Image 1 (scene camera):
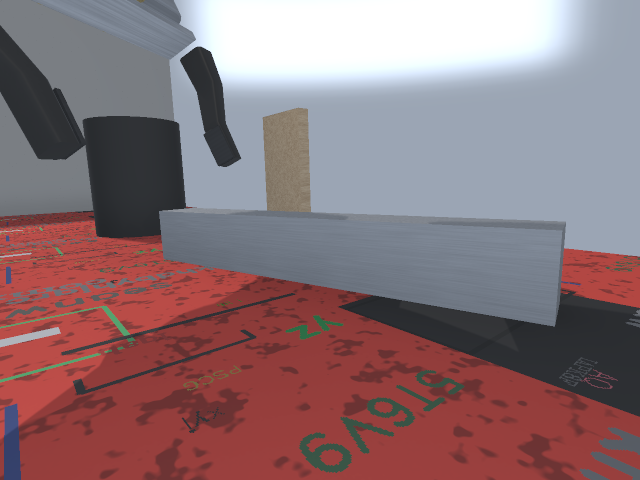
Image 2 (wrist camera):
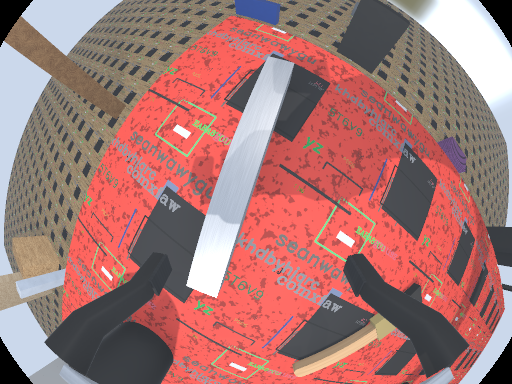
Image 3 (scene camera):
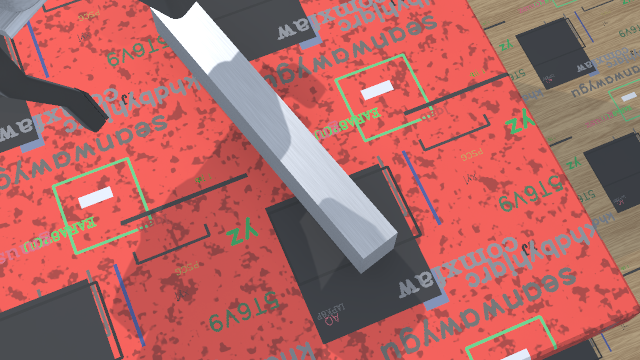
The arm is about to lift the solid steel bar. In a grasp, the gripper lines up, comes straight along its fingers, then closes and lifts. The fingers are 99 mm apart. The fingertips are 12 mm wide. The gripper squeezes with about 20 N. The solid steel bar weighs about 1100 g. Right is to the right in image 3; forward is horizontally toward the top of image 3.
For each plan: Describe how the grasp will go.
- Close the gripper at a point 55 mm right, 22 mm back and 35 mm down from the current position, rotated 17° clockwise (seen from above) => It's held firmly, and lifts cleanly.
